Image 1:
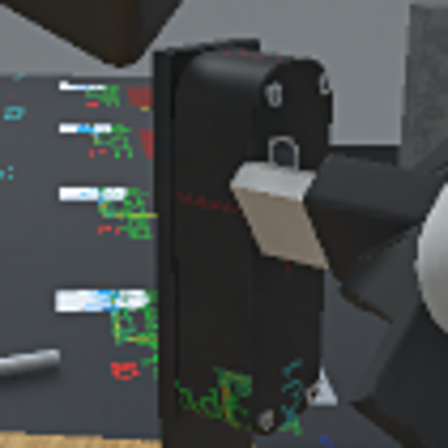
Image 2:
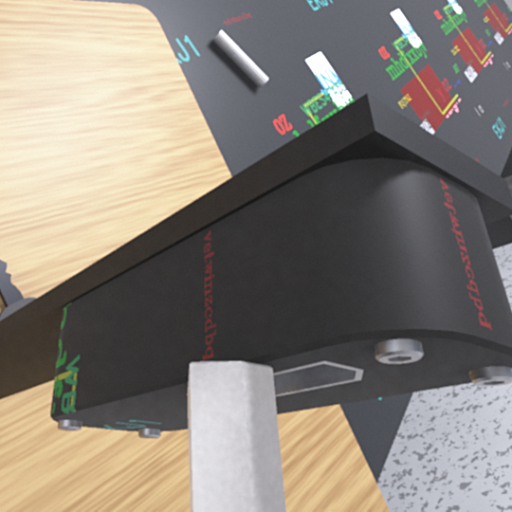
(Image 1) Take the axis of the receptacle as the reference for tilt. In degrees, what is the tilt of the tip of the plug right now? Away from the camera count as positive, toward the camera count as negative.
-2.6°
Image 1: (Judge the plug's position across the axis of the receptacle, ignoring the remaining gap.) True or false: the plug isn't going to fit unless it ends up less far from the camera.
False
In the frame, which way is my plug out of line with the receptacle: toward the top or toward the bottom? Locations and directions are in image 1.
bottom
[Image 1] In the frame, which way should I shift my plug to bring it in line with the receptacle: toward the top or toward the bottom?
top
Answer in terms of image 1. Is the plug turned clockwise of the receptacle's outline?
No.
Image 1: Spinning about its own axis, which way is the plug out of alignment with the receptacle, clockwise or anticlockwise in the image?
It's out anticlockwise.
